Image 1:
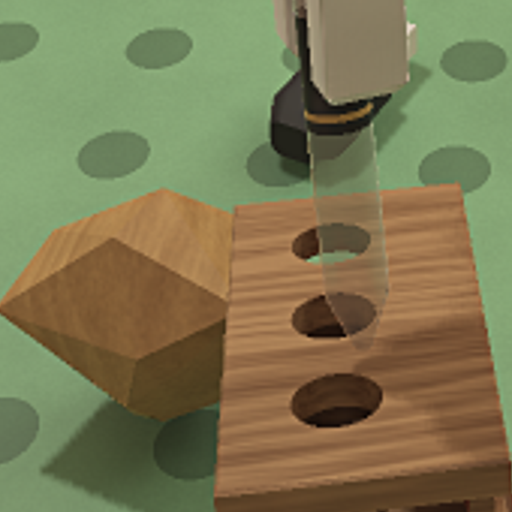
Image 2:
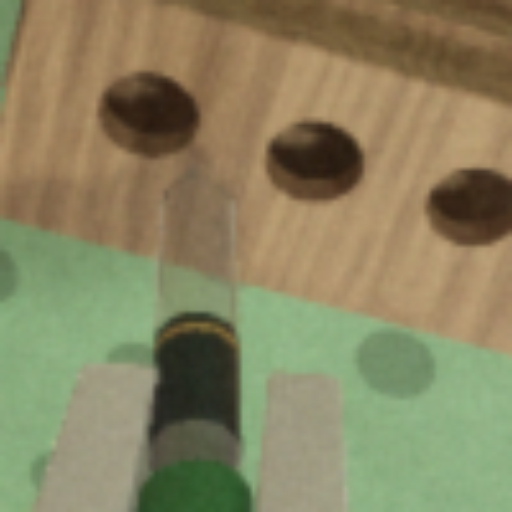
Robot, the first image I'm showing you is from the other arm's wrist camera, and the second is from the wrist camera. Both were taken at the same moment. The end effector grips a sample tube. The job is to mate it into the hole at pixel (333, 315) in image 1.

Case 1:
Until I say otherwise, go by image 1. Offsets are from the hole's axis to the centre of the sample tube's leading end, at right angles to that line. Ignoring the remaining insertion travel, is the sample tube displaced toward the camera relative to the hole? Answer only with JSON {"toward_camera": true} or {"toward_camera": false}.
{"toward_camera": true}
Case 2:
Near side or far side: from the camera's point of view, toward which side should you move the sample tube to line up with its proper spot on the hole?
Far side
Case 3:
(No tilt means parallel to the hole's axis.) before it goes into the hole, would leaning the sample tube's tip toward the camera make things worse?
yes
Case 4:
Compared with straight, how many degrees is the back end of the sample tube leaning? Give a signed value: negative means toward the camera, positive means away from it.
+5°
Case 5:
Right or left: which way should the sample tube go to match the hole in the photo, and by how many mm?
Left, 3.5 mm
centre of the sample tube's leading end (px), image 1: (363, 347)
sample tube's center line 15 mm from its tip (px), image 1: (351, 233)
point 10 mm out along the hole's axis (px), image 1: (328, 246)
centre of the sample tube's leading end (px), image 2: (197, 170)
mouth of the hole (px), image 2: (314, 162)
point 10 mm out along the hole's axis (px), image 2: (310, 215)
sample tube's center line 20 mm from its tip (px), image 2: (196, 283)
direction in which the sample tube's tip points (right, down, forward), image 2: [-0.07, -0.56, 0.83]
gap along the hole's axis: 2.5 mm
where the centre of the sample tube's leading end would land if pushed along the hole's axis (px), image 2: (199, 158)
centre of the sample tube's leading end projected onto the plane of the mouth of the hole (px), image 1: (364, 365)
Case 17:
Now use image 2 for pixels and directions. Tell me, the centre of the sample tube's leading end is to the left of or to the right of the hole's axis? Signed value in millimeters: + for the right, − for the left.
-12.9
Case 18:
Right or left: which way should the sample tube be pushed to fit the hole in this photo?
It should be pushed to the right.
